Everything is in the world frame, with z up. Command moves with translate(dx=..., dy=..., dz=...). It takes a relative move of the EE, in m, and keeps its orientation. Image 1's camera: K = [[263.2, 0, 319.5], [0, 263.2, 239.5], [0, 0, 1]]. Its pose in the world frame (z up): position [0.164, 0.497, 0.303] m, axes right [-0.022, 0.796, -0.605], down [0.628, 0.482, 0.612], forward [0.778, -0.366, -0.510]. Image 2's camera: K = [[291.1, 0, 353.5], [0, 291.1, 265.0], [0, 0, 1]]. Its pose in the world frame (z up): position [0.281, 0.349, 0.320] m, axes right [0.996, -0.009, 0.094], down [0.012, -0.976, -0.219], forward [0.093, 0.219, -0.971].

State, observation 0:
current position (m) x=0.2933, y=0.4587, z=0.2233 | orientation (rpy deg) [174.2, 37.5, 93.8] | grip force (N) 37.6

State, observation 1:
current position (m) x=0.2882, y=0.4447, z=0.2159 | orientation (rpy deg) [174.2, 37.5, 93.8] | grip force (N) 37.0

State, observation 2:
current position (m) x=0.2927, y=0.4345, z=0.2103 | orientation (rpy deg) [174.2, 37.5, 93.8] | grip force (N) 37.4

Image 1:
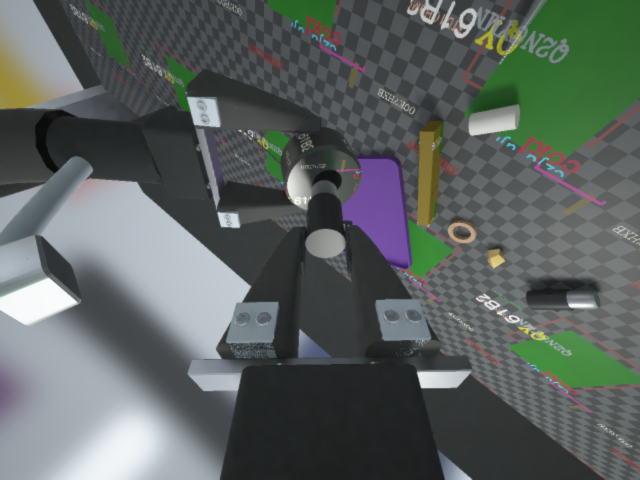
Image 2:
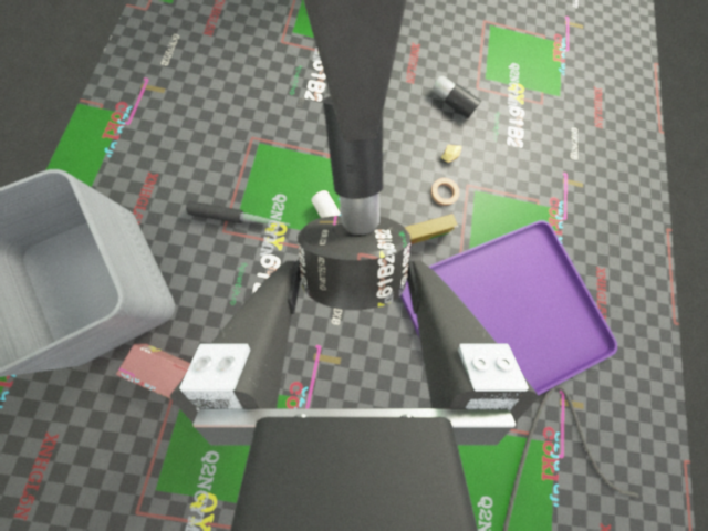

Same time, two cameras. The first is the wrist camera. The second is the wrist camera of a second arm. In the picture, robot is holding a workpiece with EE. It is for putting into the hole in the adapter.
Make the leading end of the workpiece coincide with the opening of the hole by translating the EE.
translate(dx=-0.0042, dy=-0.0001, dz=-0.0043)
